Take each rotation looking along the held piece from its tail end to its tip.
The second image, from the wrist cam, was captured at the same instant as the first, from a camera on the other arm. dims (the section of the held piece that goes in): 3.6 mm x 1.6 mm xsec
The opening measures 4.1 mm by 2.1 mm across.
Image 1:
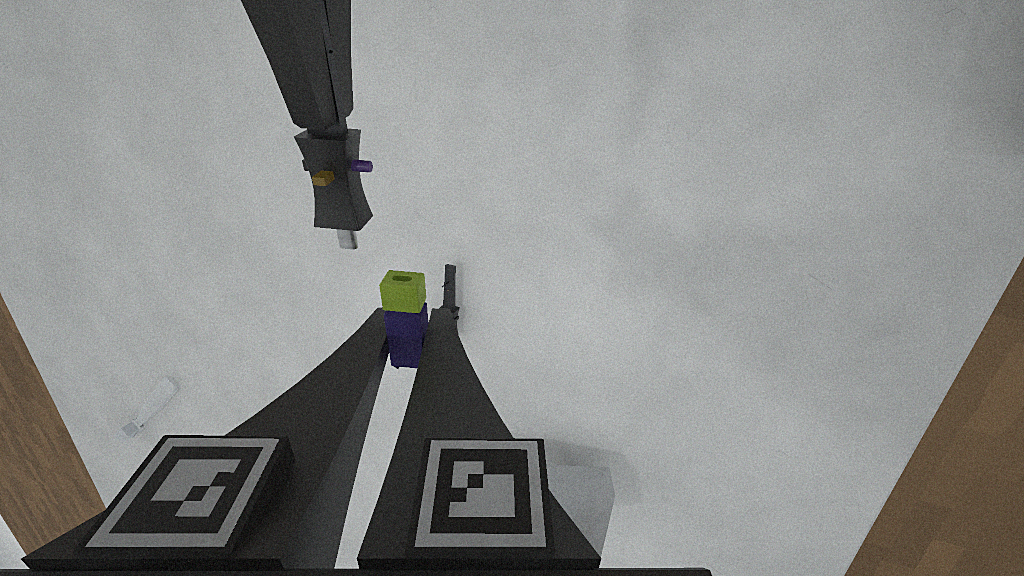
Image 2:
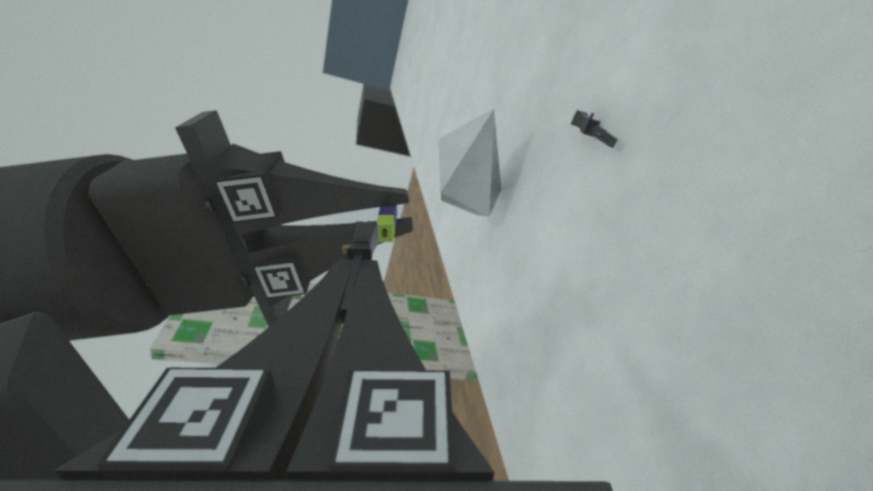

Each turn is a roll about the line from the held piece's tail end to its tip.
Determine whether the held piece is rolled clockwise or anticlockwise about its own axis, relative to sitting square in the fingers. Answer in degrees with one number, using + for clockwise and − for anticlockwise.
0
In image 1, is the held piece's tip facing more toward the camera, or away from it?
away
